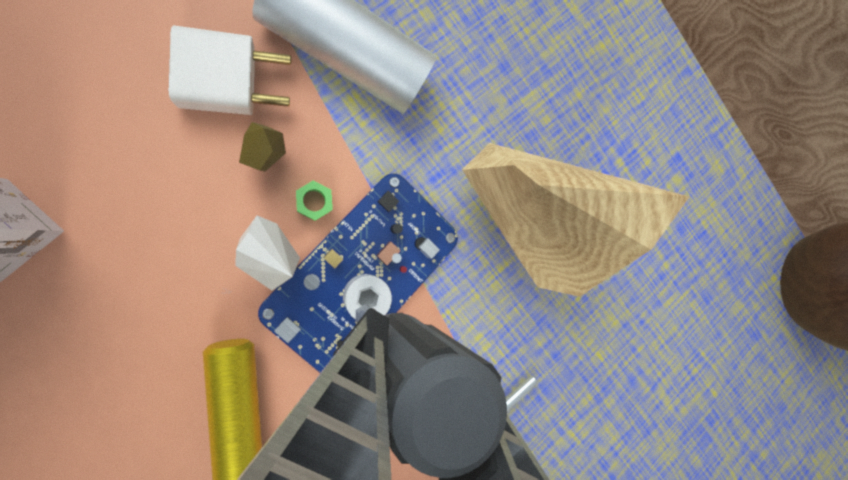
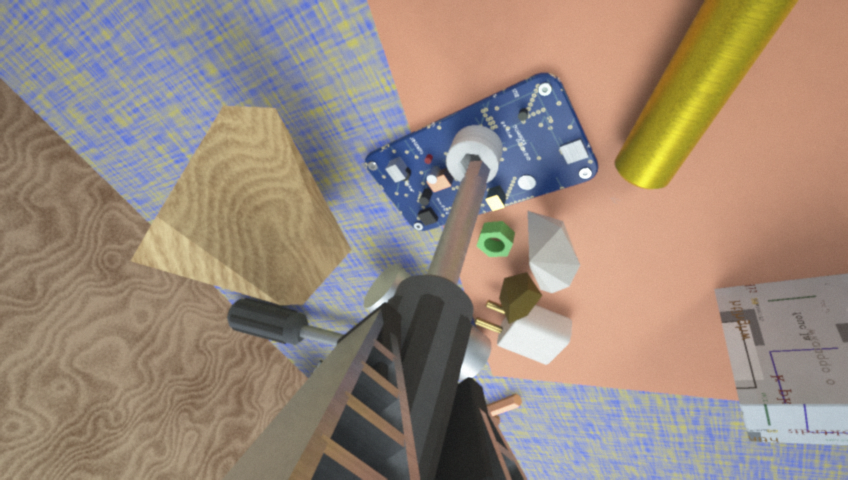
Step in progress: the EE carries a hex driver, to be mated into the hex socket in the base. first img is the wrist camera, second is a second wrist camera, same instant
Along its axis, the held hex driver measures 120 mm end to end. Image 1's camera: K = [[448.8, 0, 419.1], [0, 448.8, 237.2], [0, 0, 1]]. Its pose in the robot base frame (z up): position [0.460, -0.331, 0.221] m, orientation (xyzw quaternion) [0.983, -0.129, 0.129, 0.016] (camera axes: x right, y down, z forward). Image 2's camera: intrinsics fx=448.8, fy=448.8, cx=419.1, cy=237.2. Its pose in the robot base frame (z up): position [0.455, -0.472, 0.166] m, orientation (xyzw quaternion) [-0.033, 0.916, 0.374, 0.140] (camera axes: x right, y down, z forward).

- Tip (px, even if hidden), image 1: [364, 314]
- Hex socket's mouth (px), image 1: [368, 299]
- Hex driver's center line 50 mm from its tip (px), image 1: [385, 339]
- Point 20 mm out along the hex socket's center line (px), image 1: [376, 305]
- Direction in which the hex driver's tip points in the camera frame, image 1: [-0.26, 0.00, 0.97]
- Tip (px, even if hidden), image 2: [478, 169]
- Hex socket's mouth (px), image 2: [471, 164]
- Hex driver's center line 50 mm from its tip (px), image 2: [447, 262]
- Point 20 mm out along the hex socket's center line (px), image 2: [460, 194]
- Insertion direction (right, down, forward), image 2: [0.28, -0.68, 0.68]
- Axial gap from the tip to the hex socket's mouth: 8.8 mm
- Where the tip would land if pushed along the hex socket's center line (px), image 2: [482, 156]
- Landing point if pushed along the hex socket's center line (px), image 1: [362, 311]
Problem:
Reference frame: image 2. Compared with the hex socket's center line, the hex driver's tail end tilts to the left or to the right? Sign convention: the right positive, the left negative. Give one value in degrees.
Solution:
0
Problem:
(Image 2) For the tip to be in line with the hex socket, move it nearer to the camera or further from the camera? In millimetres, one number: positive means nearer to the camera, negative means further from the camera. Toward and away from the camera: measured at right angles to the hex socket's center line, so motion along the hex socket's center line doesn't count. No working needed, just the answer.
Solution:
-5.4
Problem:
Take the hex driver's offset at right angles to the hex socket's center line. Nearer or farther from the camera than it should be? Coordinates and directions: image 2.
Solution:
nearer
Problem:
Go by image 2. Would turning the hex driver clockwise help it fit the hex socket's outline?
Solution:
Yes.
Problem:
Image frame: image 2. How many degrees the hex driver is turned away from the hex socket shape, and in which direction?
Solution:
12° counterclockwise
